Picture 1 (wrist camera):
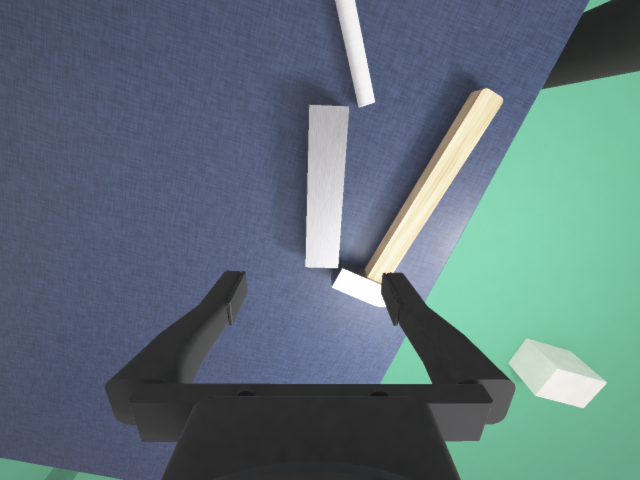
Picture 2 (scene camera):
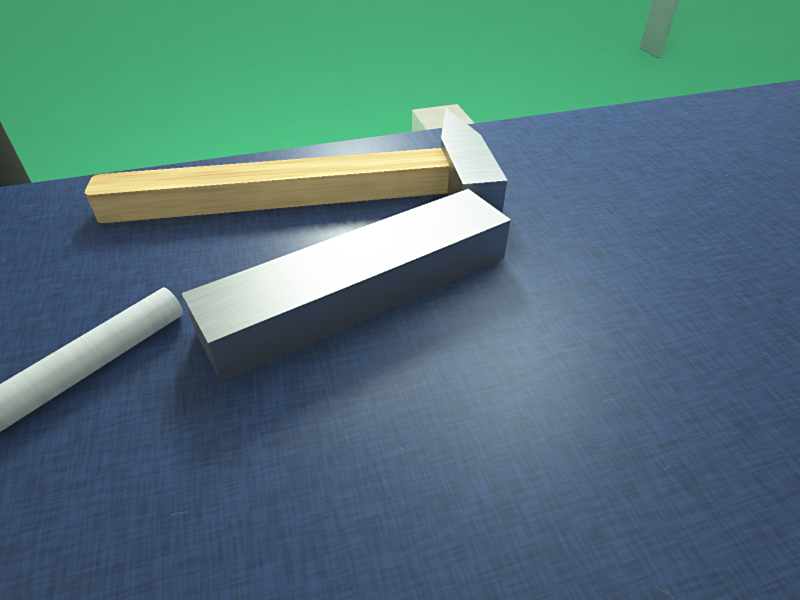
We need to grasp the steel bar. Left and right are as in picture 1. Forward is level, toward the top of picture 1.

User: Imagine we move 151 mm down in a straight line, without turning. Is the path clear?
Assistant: Yes
